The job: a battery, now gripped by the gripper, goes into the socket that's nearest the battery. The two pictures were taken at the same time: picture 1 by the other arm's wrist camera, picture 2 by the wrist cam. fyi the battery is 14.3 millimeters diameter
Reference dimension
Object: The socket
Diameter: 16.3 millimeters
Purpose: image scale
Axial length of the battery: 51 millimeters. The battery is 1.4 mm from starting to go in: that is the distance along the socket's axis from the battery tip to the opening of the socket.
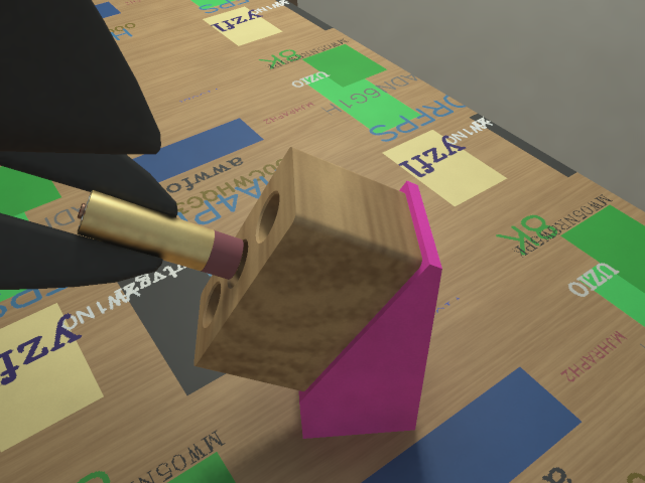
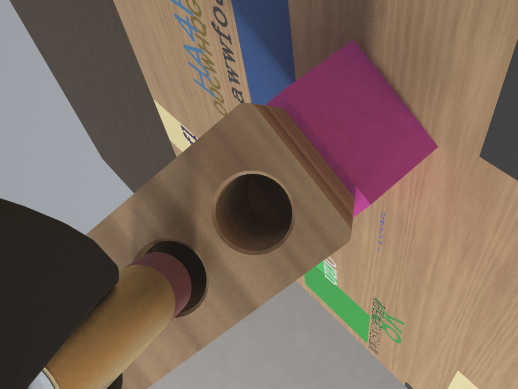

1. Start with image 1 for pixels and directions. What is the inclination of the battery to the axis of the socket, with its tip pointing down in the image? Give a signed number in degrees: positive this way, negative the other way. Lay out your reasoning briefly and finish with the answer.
Tip at (235, 259)
50 mm back along its center line: (83, 211)
If it were straight, that would be at (83, 211)
The difference has a component of 0.0 px up in the image
At about 3.28 px/mm, that's 0.0 / 3.28 = 0.0 mm
Its rear end leans asin(0.0 / 50) = 0° that way
So: 0
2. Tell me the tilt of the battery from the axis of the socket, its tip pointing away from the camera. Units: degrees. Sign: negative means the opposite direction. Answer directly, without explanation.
0
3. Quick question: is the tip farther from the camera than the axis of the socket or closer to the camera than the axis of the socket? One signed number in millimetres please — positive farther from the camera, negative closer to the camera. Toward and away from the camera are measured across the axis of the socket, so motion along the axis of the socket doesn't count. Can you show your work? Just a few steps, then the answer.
Image 1: tip at (235, 259), socket at (237, 263)
Image 2: tip at (160, 284), socket at (169, 278)
Let g be the gap along the axis, d the offset away from image 1's camera, and s the offset downward in image 1
s ≈ -1.1 mm
In image 1 it looks 1.0 mm out along the axis: 0.96 g + 0.27 d = 1.0
In image 2 it looks 2.3 mm out along the axis: 0.44 g - 0.61 d - 0.66 s = 2.3
Solving: g = 1.5 mm, d = -1.5 mm
So: -1.5
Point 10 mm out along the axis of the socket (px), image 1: (209, 255)
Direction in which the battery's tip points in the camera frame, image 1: [0.87, 0.30, 0.38]
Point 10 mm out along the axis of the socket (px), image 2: (151, 292)
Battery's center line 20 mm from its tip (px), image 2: (119, 317)
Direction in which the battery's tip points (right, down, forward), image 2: [0.19, -0.13, 0.97]
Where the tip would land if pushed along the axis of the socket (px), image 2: (162, 282)
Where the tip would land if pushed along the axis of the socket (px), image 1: (239, 260)
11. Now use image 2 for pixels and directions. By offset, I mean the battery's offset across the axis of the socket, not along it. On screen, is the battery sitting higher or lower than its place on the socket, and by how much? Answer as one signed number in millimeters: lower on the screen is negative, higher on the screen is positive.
-1.0 mm
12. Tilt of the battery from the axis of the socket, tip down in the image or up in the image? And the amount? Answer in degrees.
0 degrees
